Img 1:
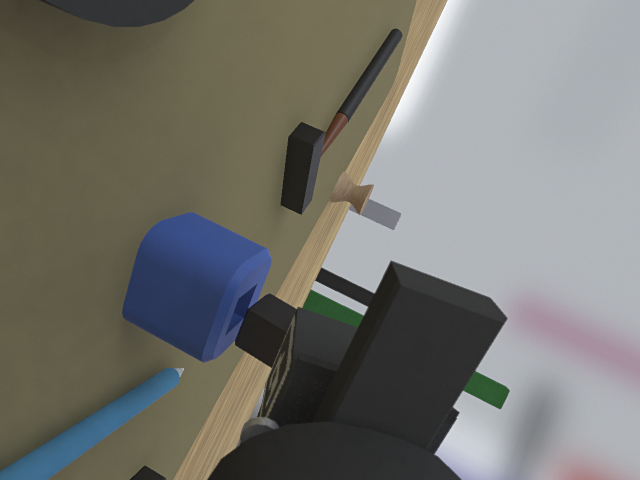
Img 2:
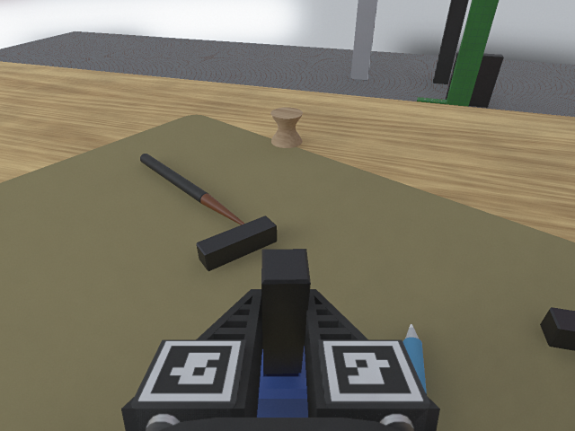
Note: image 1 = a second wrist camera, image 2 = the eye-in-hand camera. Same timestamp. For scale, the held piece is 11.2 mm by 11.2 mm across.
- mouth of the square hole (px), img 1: [241, 309]
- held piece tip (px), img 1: [250, 317]
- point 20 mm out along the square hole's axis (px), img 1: [309, 344]
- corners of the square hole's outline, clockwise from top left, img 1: [238, 298], [257, 283], [244, 318], [224, 336]
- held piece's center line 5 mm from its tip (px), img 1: [267, 327]
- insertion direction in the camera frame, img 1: [-0.89, -0.43, 0.15]
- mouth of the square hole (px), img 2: [281, 359]
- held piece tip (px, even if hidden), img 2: [281, 357]
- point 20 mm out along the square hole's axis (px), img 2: [281, 318]
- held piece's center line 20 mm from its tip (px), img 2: [283, 318]
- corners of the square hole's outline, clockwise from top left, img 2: [264, 344], [299, 344], [300, 376], [262, 376]
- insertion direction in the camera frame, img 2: [0.00, 0.81, 0.59]
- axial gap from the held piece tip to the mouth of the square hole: 3.4 mm
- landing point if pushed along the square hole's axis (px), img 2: [281, 363]
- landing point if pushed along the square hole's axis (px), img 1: [239, 311]

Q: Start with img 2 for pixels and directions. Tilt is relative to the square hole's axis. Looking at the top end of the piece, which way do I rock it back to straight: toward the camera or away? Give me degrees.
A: Away from the camera, 4°

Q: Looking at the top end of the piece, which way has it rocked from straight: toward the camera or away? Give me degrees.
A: Toward the camera, 4°

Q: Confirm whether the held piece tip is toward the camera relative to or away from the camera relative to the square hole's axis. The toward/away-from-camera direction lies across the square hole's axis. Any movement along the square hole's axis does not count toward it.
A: toward

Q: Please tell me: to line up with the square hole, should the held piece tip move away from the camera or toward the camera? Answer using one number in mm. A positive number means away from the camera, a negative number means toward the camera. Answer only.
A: 1.4

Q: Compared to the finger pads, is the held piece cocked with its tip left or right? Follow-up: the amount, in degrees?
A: left, 2°

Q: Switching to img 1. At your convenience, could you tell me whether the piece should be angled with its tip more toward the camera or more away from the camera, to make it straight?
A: Toward

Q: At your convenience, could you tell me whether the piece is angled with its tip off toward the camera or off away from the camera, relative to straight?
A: Away

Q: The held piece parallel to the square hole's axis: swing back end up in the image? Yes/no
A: yes

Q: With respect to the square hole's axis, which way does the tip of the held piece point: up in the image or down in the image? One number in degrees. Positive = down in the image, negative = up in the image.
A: -3
